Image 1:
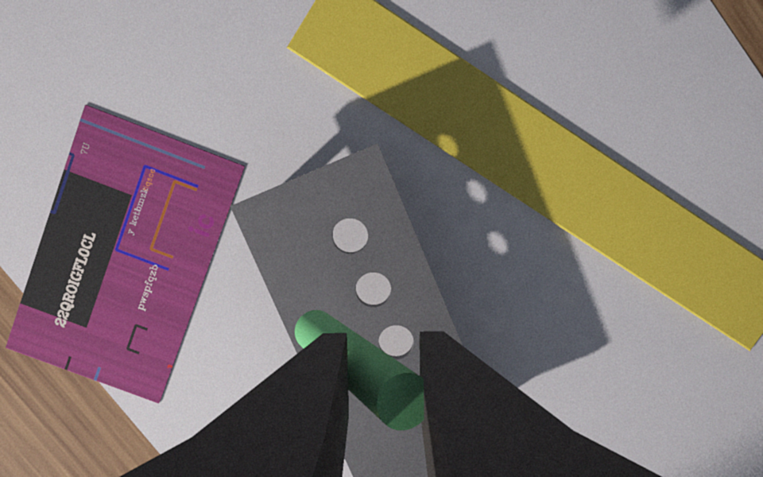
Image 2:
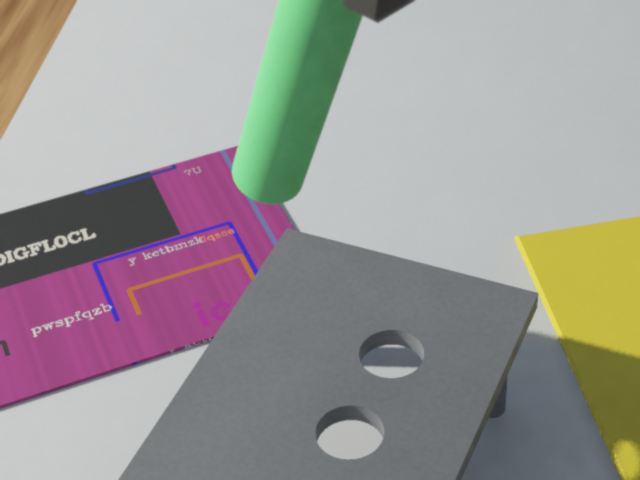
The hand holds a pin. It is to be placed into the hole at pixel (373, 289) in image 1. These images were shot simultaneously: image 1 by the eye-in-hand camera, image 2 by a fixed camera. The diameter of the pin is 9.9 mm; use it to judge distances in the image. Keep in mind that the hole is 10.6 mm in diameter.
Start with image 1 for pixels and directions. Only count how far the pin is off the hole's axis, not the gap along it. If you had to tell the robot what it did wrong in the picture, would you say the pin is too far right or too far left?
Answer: I'd say it's too far left.

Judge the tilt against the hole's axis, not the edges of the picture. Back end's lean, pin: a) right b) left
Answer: a

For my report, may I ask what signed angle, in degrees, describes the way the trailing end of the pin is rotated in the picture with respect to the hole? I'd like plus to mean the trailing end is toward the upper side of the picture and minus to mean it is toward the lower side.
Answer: +2°

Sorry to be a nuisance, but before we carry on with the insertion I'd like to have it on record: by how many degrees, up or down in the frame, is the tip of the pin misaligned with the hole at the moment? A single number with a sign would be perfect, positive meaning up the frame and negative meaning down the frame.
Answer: -2°

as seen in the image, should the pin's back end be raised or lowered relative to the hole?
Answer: it should be lowered.
